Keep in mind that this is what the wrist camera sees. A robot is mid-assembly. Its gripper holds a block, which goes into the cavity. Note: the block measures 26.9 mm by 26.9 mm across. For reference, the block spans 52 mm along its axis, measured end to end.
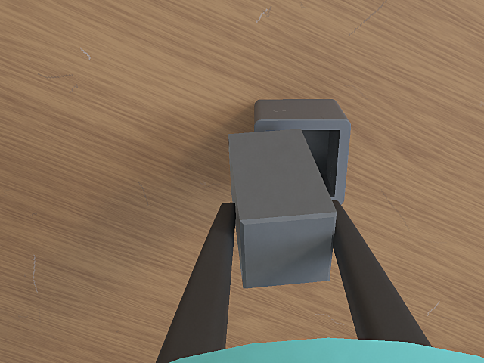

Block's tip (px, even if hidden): (264, 161)
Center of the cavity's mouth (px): (300, 164)
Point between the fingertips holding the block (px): (279, 208)
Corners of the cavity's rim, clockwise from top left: (264, 130), (340, 130), (334, 197), (264, 197)
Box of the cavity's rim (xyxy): [264, 130, 340, 197]
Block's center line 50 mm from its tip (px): (286, 249)
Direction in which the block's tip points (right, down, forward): [-0.09, -0.56, 0.83]
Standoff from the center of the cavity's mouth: 10.2 mm
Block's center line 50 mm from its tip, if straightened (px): (267, 226)
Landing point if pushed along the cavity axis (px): (263, 152)
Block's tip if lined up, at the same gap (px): (303, 174)
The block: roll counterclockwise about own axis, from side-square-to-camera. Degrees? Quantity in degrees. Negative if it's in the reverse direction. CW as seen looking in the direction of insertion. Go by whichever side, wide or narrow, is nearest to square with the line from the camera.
-12
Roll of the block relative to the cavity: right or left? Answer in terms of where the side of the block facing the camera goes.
Left
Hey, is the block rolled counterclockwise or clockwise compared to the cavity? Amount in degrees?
Counterclockwise, 2°
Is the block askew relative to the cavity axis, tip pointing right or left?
Left
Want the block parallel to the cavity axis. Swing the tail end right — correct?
No
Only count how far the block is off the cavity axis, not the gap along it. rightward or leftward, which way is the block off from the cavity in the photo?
leftward
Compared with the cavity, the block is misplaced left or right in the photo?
Left
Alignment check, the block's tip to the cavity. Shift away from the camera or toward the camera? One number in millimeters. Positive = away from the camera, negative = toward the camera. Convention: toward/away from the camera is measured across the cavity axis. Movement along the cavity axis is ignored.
8.0
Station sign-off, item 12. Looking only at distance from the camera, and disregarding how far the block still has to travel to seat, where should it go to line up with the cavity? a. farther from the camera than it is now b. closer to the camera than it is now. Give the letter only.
a
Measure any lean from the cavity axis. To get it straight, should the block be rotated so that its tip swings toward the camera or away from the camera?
Away from the camera
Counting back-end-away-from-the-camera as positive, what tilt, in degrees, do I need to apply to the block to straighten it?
-11 degrees
